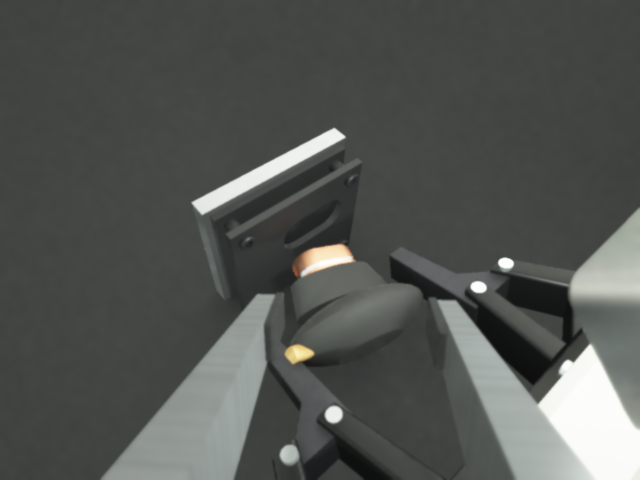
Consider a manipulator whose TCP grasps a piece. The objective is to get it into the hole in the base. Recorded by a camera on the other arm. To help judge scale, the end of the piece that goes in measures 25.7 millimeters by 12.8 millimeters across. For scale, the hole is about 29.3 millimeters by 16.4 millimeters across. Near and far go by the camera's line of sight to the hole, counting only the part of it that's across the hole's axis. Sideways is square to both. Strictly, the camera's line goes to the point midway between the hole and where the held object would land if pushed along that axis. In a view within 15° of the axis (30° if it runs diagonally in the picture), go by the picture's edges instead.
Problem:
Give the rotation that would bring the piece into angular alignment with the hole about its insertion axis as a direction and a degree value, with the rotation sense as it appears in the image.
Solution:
anticlockwise 23 deg
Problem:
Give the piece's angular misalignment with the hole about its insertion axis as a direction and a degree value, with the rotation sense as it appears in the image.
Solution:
clockwise 23 deg
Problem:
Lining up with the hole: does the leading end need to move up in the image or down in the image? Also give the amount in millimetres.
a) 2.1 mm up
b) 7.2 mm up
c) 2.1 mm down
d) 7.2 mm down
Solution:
b
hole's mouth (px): [313, 224]
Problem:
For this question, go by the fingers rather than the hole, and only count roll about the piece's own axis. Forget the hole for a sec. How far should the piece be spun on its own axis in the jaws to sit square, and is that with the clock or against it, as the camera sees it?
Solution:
22 degrees against the clock
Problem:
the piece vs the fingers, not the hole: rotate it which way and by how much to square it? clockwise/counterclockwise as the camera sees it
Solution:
counterclockwise, 22°
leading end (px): [319, 256]
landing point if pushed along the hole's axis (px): [302, 238]
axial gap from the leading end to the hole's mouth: 10.7 mm
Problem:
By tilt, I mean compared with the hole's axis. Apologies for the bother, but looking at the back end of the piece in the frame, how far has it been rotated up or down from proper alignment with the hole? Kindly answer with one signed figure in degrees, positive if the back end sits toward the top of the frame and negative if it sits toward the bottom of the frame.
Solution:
-13°
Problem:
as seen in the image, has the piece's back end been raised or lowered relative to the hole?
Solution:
it's been lowered.
